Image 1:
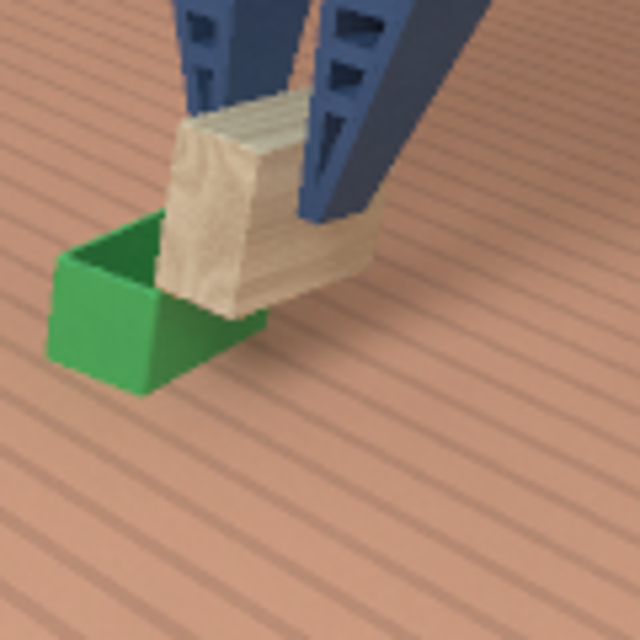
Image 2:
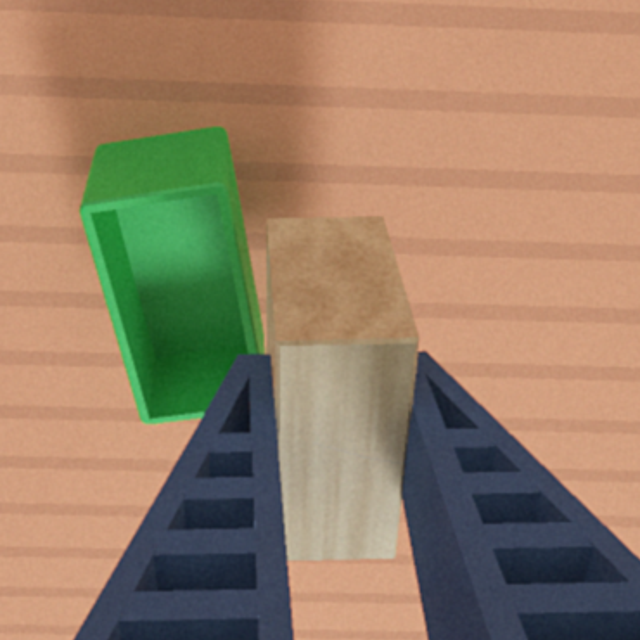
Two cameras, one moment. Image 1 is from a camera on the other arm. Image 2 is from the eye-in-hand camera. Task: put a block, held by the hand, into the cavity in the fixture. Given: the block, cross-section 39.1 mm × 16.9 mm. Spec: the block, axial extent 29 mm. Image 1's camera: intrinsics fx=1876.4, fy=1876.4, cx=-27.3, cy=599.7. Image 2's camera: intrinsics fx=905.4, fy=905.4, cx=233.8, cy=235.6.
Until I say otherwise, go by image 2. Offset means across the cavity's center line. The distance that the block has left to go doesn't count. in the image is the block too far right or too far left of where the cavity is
too far right
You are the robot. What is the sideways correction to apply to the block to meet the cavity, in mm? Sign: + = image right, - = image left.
-22 mm
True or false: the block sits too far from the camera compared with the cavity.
True
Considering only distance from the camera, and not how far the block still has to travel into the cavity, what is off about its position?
It is too far from the camera
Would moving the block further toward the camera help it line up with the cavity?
Yes
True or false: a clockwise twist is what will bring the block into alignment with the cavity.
False
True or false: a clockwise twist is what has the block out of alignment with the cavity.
True
